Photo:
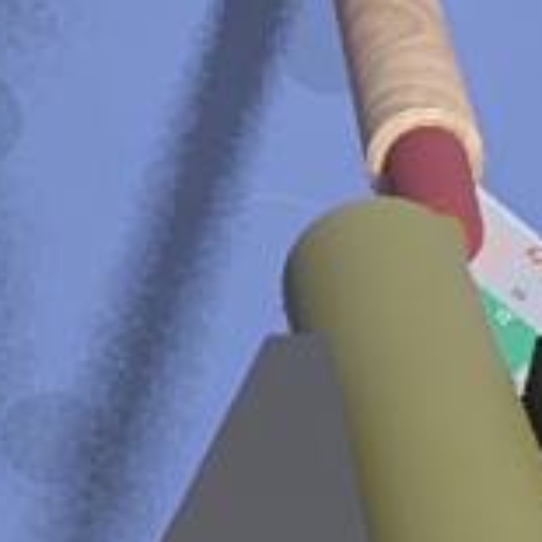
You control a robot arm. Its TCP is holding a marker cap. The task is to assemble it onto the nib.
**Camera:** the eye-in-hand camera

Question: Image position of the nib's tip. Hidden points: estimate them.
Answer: [455, 287]
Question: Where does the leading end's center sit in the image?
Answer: [372, 279]
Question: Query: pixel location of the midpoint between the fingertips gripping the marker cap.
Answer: [421, 383]
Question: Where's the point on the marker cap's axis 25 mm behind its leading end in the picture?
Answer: [440, 500]
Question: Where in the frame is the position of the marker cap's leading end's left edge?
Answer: [282, 301]
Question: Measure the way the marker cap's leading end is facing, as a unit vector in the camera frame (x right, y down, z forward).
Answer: [0.00, -0.50, 0.87]
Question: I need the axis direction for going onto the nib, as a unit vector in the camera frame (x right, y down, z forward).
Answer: [0.05, -0.50, 0.86]
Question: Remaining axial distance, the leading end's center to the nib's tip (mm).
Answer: 15 mm
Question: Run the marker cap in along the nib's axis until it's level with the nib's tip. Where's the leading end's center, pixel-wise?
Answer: [354, 177]
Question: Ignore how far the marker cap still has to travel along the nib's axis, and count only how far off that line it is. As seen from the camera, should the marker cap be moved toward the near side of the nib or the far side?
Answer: far
